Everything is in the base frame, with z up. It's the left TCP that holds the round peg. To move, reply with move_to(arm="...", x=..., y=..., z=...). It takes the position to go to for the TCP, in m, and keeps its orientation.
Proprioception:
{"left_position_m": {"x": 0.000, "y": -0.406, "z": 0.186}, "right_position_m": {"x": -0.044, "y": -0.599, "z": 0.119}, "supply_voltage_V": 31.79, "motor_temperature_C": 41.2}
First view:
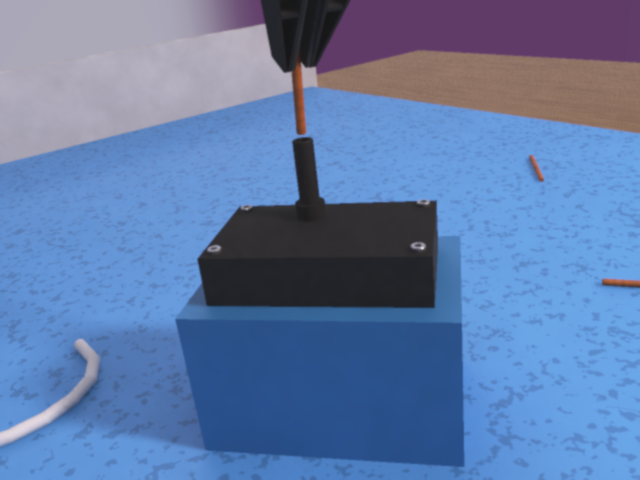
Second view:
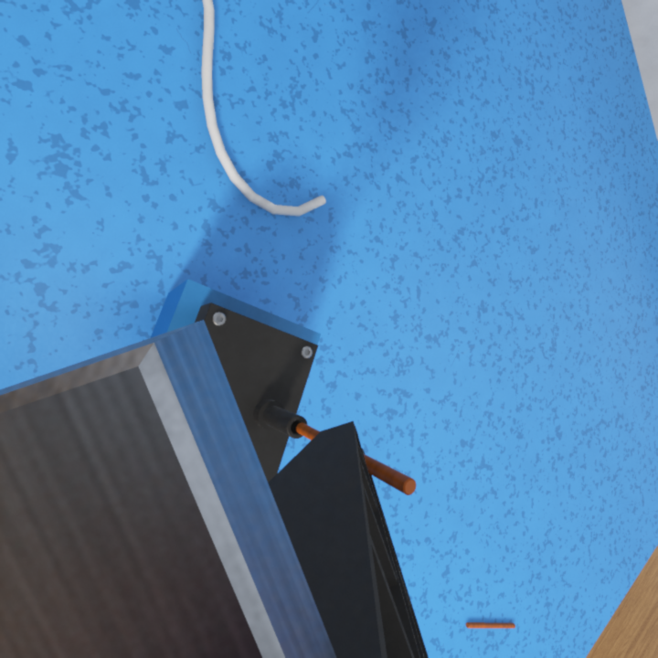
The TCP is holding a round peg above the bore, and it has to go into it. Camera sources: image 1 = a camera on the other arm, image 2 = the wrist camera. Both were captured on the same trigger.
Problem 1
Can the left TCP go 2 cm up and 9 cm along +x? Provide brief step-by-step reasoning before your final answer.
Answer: Now at {"x": 0.000, "y": -0.406, "z": 0.186}
Move by {"x": 0.090, "y": 0.000, "z": 0.020}
x: 0.000 + 0.090 = 0.090
y: -0.406 + 0.000 = -0.406
z: 0.186 + 0.020 = 0.206
Final answer: move_to(arm="left", x=0.090, y=-0.406, z=0.206)
